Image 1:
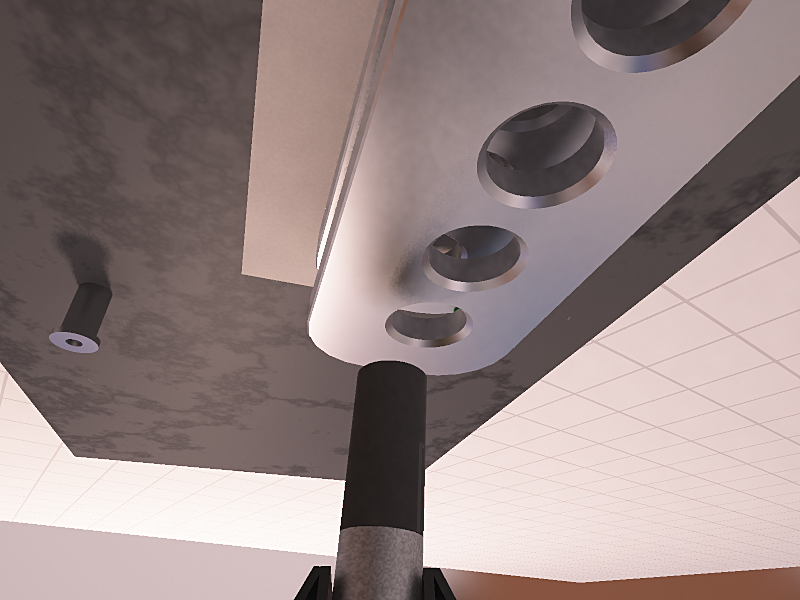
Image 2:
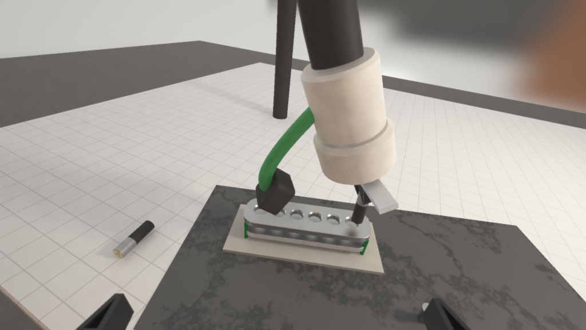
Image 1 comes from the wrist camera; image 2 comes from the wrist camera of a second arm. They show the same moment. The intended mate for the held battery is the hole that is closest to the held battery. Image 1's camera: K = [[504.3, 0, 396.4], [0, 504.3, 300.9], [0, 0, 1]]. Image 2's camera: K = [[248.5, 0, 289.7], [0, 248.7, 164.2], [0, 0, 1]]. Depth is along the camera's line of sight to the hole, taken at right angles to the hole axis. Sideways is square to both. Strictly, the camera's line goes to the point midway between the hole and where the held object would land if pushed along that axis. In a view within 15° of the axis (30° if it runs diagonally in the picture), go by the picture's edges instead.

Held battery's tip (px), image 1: [392, 376]
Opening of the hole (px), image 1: [428, 326]
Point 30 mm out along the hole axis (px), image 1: [432, 466]
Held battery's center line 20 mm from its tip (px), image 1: [385, 474]
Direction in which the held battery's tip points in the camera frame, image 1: [0.06, -0.80, 0.59]
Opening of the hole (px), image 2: [352, 222]
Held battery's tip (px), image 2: [357, 219]
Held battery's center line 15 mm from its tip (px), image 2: [359, 211]
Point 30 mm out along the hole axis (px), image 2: [357, 204]
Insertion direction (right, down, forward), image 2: [-0.09, 0.84, 0.54]
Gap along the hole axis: 11.7 mm
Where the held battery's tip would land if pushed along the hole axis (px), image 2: [354, 226]
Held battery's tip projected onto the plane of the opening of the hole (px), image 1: [393, 327]
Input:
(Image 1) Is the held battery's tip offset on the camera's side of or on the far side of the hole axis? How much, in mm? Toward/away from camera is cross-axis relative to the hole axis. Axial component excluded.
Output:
0.2 mm to the far side
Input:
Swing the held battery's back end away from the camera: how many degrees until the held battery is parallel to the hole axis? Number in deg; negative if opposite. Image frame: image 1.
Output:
3
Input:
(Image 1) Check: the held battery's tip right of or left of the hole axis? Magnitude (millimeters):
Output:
7.8 mm left
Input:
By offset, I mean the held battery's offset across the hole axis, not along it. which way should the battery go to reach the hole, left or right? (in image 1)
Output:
right
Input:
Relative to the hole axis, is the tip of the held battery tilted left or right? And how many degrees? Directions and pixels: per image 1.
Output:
2° right
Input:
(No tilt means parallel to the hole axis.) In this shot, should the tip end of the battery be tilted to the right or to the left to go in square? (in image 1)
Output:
It should be tilted to the left.
